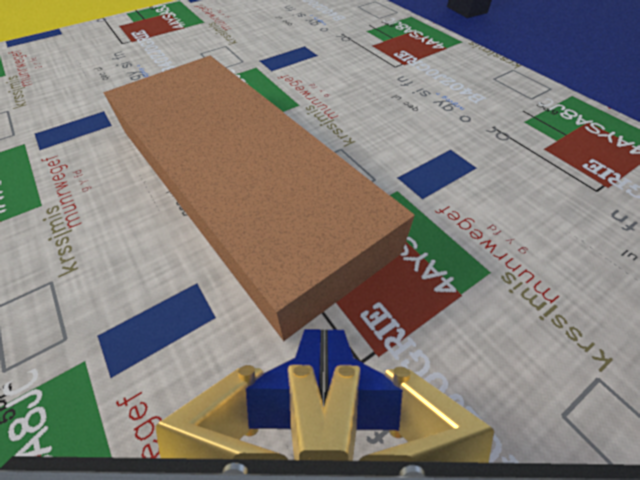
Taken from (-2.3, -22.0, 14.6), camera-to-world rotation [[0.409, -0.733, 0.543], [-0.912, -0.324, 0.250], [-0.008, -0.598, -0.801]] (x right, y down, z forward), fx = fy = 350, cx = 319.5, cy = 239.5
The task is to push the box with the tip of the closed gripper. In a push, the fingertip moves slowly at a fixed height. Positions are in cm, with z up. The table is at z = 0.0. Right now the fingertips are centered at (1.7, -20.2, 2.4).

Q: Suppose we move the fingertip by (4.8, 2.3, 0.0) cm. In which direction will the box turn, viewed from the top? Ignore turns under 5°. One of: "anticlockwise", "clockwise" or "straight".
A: anticlockwise

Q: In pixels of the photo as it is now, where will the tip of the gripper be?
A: (320, 229)

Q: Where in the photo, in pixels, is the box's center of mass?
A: (238, 164)

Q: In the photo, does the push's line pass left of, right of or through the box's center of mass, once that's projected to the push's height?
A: Right of it
